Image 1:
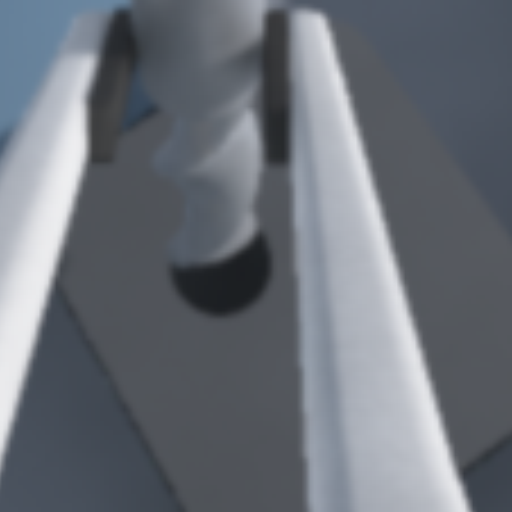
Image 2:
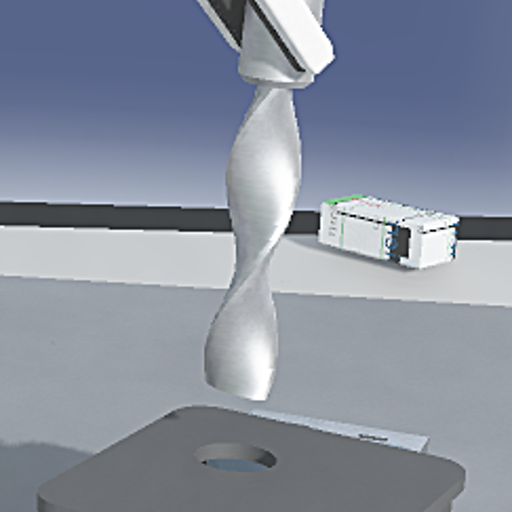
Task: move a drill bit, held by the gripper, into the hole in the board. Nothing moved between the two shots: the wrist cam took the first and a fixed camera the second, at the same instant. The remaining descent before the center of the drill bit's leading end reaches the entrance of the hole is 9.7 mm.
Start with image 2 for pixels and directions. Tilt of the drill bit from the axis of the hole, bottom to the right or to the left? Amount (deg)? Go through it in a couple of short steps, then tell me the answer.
Bottom at (236, 390)
30 mm back along its center line: (262, 183)
If it were straight, that would be at (252, 183)
The difference has a component of 10.1 px to the right
At about 7.25 px/mm, that's 10.1 / 7.25 = 1.4 mm
Its top leans asin(1.4 / 30) = 3° that way, so its bottom points to the left
Final answer: left, 3 degrees

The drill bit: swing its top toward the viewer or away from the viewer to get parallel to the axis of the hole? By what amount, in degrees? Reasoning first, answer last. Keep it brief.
If it were straight, the drill bit would be seen about 72° from end-on
It's seen about 74° from end-on
Its top leans 74 - 72 = 2° away from the viewer, so its bottom points toward the viewer
Final answer: toward, 2 degrees

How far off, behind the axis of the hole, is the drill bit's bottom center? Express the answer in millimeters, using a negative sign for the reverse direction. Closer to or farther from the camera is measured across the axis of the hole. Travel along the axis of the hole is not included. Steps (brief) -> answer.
Image 2: bottom at (236, 390), hole at (235, 457)
Image 1: bottom at (210, 239), hole at (220, 262)
Let g be the gap along the axis, d the offset away from image 2's camera, and s the offset to the right in image 2
s ≈ -0.6 mm
In image 2 it looks 9.4 mm out along the axis: 0.94 g + 0.34 d = 9.4
In image 1 it looks -1.0 mm across the axis (right is positive): -0.79 d + 0.61 s = -1.0
Solving: g = 9.7 mm, d = 0.8 mm
Final answer: 0.8
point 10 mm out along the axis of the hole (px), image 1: (219, 238)
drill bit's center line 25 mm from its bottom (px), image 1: (205, 152)
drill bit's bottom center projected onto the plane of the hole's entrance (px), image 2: (231, 454)
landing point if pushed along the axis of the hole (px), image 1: (212, 263)
